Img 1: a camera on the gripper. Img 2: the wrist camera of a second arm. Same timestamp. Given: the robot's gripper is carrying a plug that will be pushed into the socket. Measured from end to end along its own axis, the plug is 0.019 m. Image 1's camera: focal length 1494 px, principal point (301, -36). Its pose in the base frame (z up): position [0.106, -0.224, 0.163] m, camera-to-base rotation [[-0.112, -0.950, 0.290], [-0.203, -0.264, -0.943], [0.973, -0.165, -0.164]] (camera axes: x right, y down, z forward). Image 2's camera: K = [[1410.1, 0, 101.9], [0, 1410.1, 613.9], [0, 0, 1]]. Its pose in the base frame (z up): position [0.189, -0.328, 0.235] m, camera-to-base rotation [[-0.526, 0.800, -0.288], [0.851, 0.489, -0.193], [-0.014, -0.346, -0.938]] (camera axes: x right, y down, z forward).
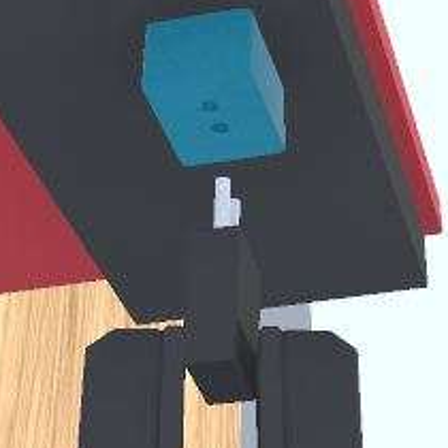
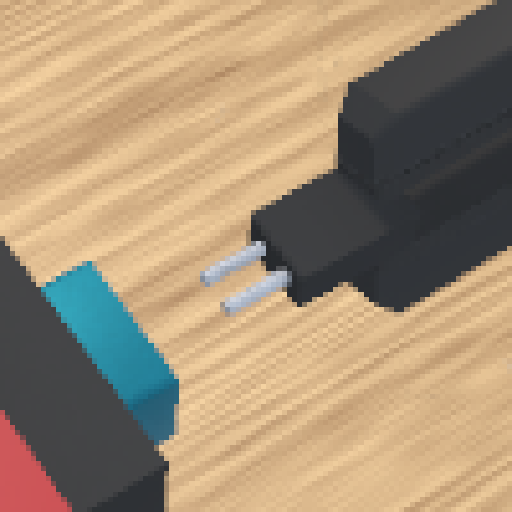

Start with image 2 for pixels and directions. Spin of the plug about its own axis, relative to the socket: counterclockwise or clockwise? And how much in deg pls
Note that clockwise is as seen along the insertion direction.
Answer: clockwise, 2°
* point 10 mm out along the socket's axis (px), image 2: (228, 295)
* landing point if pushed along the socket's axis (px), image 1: (229, 116)
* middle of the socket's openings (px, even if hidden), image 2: (132, 349)

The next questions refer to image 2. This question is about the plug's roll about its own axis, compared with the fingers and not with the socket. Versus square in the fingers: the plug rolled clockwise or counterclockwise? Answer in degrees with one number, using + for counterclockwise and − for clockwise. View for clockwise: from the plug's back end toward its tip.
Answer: +15
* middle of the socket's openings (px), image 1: (214, 118)
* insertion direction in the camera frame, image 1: [-0.01, -0.74, 0.67]

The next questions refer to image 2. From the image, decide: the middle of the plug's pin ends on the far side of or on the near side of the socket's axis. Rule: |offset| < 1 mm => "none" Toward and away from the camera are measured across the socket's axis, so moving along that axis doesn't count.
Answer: near side

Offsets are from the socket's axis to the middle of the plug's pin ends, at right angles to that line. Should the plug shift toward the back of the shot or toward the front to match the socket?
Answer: Toward the back
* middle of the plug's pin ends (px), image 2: (214, 294)
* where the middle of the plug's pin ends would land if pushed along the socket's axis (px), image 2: (132, 341)
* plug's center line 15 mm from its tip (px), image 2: (356, 216)
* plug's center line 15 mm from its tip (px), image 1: (222, 341)
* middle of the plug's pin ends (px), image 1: (227, 191)

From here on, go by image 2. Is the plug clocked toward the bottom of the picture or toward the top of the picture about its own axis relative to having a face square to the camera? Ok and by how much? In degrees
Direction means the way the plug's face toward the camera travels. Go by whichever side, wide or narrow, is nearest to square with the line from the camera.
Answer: Hard to tell from this view: somewhere between 60° up and 18° up. I'd look again from closer, or from another side.
